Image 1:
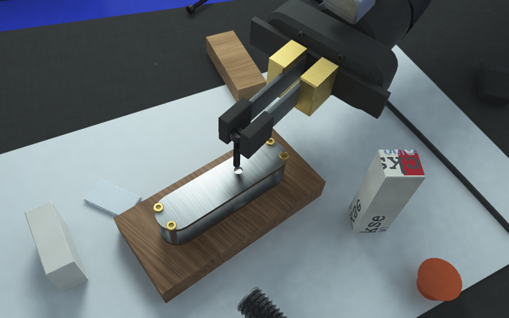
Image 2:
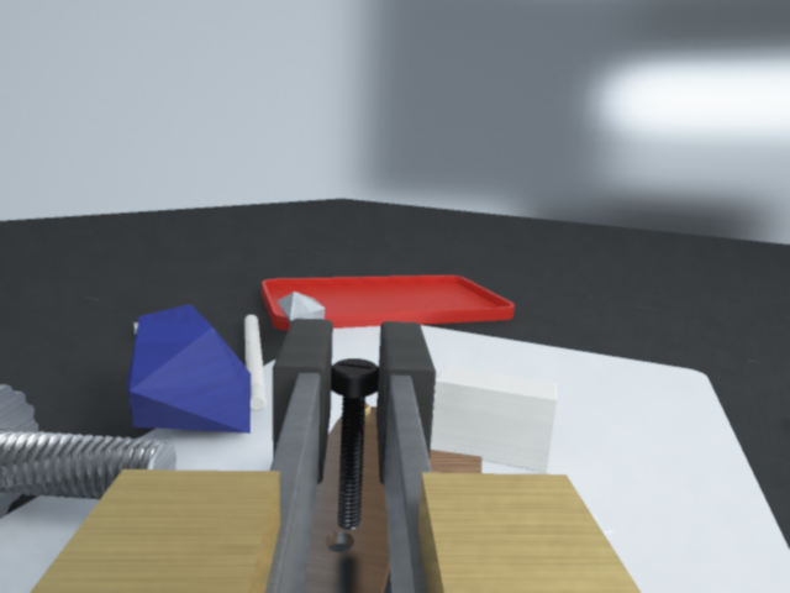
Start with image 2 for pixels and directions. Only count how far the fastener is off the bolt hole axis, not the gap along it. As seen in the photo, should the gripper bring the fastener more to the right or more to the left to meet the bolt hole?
It should bring it more to the left.
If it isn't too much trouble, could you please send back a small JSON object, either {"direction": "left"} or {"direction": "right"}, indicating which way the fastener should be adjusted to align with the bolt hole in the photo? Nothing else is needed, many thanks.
{"direction": "left"}
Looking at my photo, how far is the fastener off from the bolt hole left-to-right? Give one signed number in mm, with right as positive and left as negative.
+2 mm
